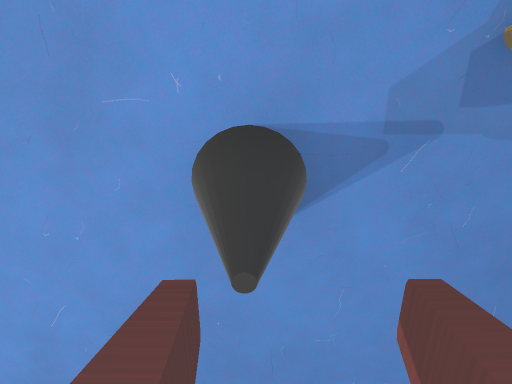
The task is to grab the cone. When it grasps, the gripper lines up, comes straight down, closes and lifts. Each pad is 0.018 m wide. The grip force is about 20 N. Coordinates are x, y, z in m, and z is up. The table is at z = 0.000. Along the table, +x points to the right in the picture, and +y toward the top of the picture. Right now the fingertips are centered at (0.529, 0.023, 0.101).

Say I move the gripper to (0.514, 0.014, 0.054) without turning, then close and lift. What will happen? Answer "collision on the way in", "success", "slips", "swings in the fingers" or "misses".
success

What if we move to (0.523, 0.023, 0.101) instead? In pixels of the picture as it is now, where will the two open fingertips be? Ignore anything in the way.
(173, 308) and (375, 307)

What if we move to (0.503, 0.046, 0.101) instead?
(71, 223) and (296, 222)
